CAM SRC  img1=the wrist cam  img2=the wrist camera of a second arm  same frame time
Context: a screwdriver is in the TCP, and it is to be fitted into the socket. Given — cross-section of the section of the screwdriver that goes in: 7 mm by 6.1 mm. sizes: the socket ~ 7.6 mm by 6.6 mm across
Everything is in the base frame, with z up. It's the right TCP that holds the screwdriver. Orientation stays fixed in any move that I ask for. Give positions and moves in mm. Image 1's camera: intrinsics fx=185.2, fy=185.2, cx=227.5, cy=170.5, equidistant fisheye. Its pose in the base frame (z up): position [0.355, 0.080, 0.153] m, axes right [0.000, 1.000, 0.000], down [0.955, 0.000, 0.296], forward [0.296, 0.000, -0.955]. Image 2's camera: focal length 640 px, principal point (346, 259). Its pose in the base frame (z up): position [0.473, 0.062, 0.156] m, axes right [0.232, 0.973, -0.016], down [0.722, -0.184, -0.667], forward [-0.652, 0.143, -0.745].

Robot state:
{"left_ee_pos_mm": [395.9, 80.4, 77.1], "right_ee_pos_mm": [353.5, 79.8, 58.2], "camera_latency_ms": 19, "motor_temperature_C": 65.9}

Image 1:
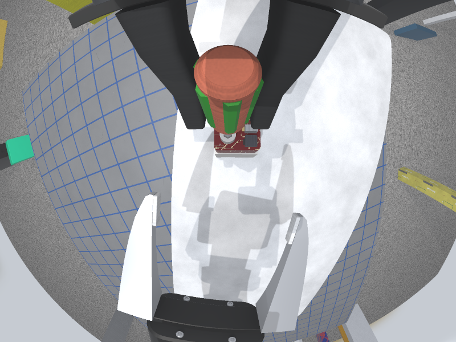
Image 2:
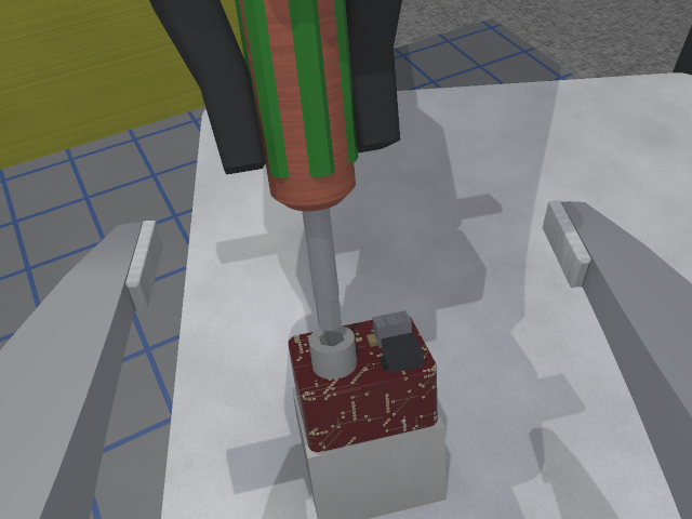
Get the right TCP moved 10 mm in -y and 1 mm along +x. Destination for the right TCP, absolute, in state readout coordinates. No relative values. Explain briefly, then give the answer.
Now at [353.5, 79.8, 58.2]
Move by [1.0, -10.0, 0.0]
x: 353.5 + 1.0 = 354.5
y: 79.8 - 10.0 = 69.8
z: 58.2 + 0.0 = 58.2
Answer: [354.5, 69.8, 58.2]
